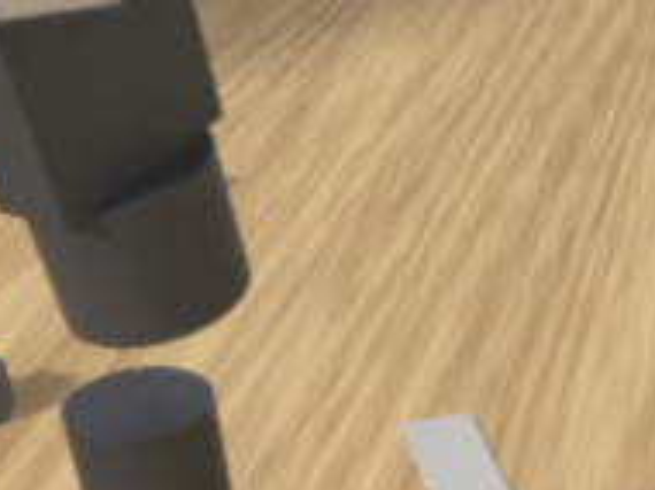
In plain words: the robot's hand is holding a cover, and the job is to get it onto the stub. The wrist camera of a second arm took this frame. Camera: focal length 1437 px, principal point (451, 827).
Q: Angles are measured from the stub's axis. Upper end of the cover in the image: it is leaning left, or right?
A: left
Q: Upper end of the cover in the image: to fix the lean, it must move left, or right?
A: right
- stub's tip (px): (137, 402)
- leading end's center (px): (158, 296)
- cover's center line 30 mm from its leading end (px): (82, 69)
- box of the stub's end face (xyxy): [60, 366, 214, 441]
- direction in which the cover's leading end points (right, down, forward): [0.16, 0.64, 0.75]
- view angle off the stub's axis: 63°
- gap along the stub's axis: 14.7 mm
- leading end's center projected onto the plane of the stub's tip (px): (178, 395)
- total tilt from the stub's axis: 8°
